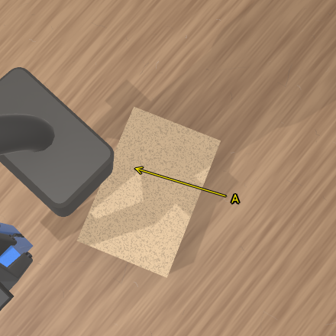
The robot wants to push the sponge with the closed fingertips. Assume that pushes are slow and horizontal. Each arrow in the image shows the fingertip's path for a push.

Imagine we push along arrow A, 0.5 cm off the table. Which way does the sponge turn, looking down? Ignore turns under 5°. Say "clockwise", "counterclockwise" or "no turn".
counterclockwise
